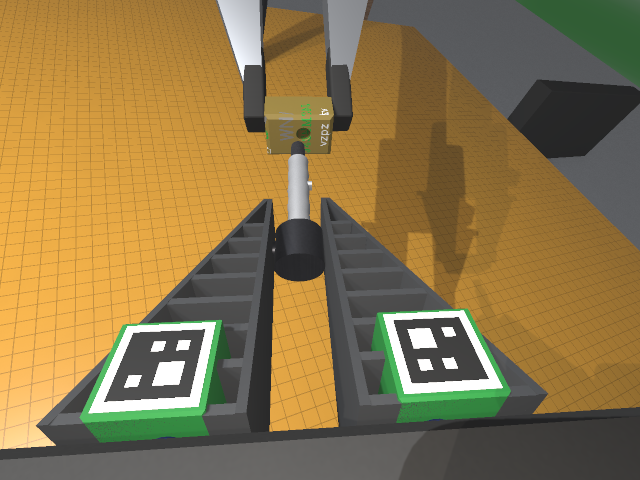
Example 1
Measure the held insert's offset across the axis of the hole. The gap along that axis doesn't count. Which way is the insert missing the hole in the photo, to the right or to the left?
It's missing it to the left.
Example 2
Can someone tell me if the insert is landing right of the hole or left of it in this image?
It's landing left of it.
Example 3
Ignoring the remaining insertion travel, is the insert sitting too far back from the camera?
No.
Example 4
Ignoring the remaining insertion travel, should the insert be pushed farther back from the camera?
Yes.
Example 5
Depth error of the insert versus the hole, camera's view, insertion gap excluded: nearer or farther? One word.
nearer
